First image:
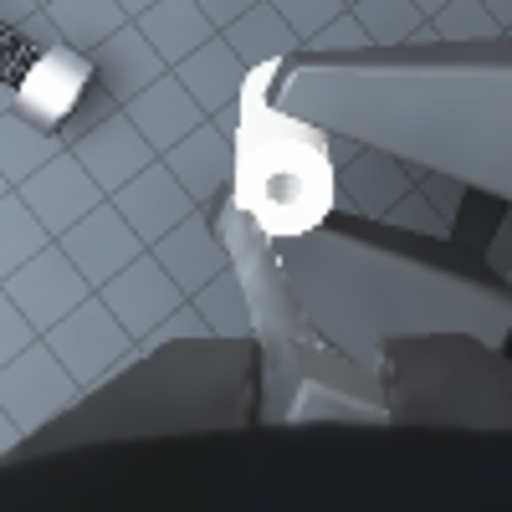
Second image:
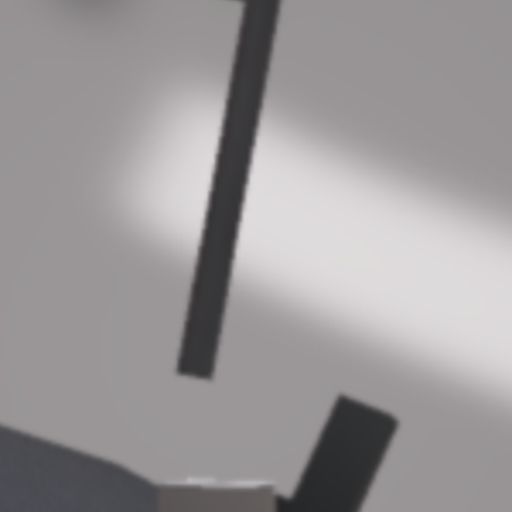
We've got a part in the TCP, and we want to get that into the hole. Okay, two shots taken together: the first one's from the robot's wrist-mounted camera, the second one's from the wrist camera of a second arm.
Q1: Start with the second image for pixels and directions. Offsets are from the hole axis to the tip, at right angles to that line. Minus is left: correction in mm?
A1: 3 mm
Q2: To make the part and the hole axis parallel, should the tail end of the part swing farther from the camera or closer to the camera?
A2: farther
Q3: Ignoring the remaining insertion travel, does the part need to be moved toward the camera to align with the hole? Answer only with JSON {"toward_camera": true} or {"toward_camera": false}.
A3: {"toward_camera": true}
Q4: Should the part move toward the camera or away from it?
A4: toward
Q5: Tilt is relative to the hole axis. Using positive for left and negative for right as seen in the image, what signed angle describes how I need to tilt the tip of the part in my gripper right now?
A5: -9°
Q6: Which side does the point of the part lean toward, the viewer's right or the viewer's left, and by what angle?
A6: The viewer's left, 9°
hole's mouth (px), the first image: [284, 188]
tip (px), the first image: [241, 225]
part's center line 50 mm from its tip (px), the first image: [297, 364]
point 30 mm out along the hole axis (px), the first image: [289, 279]
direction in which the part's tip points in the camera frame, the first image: [-0.18, -0.03, 0.98]
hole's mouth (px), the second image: [216, 482]
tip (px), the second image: [193, 376]
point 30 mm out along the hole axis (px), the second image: [220, 216]
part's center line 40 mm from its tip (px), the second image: [253, 51]
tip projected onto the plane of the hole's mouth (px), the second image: [192, 480]
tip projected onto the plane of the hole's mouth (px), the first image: [243, 193]
